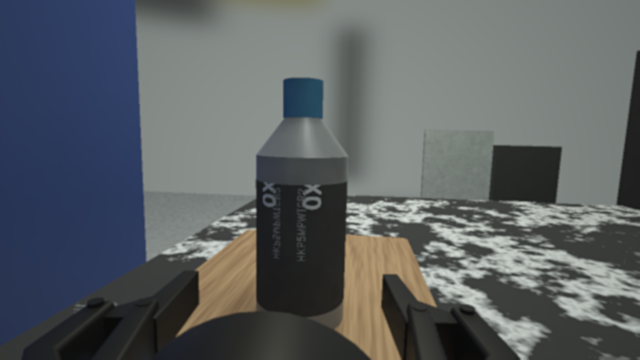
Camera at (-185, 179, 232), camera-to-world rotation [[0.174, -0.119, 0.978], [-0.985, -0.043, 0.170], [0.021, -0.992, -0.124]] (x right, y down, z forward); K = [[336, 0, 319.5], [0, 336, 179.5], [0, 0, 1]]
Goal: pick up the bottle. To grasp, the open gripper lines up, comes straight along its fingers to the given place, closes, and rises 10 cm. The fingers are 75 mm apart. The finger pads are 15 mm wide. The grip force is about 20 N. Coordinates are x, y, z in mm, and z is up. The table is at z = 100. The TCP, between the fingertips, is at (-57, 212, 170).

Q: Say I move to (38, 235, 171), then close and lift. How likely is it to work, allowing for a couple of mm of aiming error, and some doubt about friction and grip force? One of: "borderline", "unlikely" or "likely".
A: borderline

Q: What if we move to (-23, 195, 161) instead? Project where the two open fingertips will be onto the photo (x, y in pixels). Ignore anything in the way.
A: (266, 278) and (415, 281)

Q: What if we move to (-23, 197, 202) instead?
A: (262, 197) and (415, 201)

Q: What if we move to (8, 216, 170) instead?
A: (250, 240) and (374, 242)

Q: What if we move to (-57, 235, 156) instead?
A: (150, 313) and (326, 316)
